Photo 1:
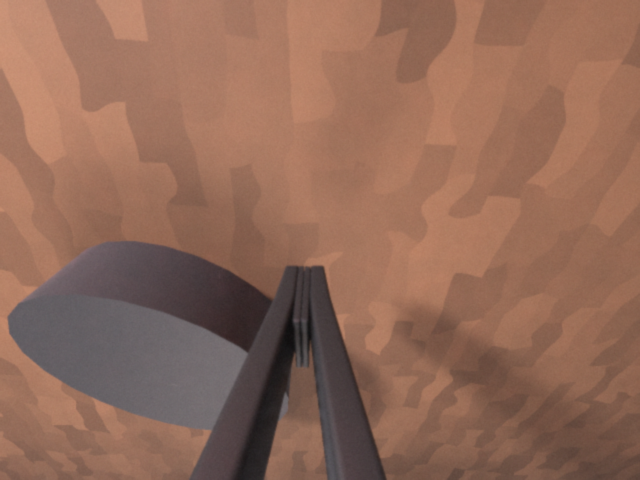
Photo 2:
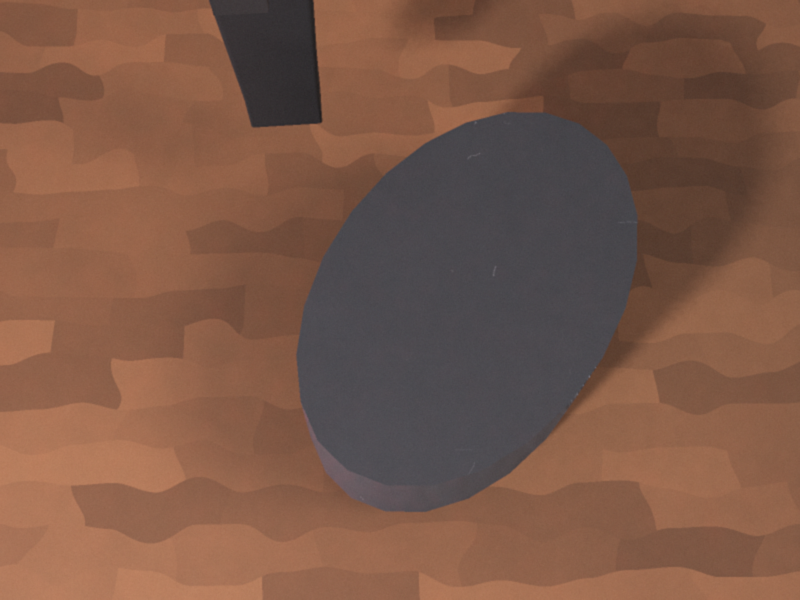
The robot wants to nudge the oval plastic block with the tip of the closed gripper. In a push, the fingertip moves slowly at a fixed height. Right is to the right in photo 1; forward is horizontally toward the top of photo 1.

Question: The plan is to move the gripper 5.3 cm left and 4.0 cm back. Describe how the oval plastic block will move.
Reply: It slides along with almost no turn.

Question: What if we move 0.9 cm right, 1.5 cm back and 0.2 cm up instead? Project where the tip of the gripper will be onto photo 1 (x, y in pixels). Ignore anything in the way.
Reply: (327, 319)

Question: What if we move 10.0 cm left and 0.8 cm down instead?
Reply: (70, 276)

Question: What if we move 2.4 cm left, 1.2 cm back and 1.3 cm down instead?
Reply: (255, 289)

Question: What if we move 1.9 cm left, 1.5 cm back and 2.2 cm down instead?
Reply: (270, 282)

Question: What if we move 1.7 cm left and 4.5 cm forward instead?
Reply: (248, 181)

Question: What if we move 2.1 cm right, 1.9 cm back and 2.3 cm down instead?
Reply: (351, 285)

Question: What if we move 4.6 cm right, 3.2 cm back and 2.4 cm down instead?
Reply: (395, 303)
